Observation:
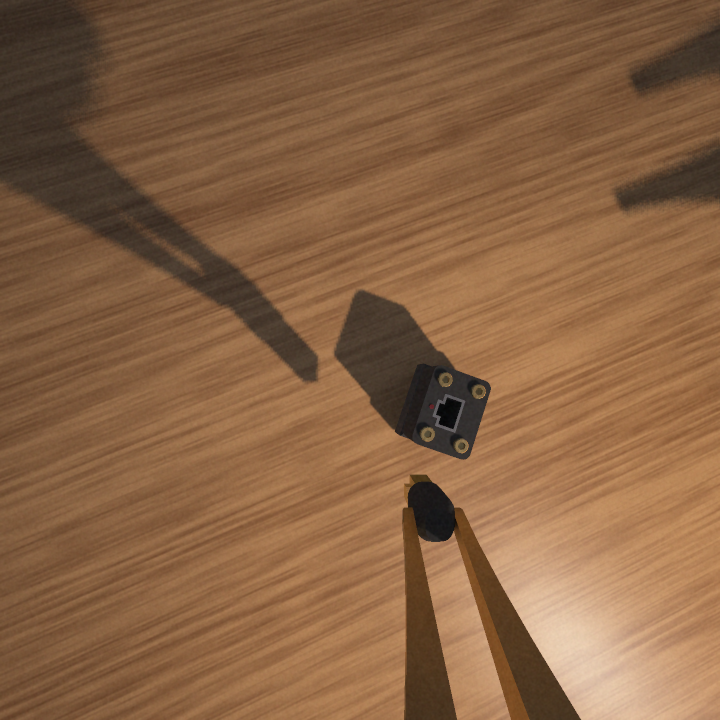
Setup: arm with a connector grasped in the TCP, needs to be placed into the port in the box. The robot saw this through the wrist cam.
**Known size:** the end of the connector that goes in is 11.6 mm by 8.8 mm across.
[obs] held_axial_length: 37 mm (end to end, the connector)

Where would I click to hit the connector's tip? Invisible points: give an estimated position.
(418, 489)
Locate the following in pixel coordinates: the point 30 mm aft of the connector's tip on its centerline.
(434, 517)
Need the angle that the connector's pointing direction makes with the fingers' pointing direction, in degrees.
24°
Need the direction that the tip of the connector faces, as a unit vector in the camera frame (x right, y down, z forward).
[0.00, 0.09, 1.00]
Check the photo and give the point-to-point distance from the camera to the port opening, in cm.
15.5 cm
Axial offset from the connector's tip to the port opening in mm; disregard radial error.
9.3 mm
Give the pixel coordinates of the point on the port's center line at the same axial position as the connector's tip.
(458, 415)
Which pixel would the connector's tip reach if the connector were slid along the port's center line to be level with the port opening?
(412, 482)
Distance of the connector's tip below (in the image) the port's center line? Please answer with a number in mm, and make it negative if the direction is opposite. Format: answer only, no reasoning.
+28.5
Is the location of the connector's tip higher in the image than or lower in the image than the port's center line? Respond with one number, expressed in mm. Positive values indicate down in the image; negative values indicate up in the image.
+28.5
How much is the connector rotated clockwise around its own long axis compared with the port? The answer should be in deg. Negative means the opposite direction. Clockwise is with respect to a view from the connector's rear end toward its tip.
-19
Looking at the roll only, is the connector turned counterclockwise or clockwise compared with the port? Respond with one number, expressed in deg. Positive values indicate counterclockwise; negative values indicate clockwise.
+19
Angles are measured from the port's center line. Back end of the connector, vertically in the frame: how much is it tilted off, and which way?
2°, up
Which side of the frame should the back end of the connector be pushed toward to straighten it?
Right
